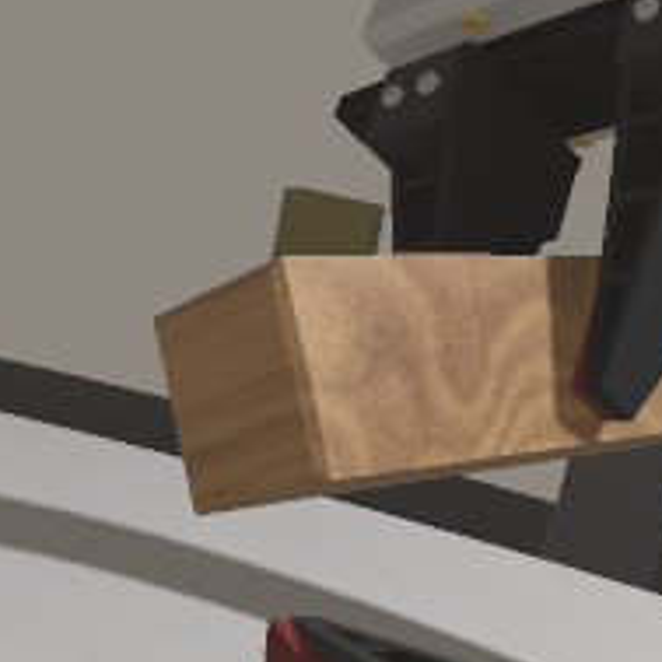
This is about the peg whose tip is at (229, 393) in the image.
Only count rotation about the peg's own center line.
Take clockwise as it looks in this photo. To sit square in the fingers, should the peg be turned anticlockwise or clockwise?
Clockwise
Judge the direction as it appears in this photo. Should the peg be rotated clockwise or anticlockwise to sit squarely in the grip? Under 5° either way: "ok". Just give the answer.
Clockwise
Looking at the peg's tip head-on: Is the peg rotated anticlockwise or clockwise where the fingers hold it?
Anticlockwise
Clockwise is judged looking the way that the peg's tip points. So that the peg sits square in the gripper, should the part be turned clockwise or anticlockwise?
Anticlockwise
